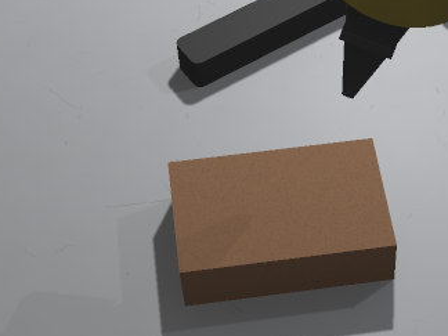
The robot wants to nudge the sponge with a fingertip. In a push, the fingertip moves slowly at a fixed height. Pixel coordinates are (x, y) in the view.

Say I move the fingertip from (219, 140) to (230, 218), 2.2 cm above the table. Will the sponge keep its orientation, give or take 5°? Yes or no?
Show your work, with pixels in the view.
In the view, it goes mostly down.
The center of mass is at (280, 220). Projected to the push's height, it's at (280, 212).
The push's line passes left of the center of mass.
Pushing down, left of the center of mass, turns it counterclockwise.
Answer: No
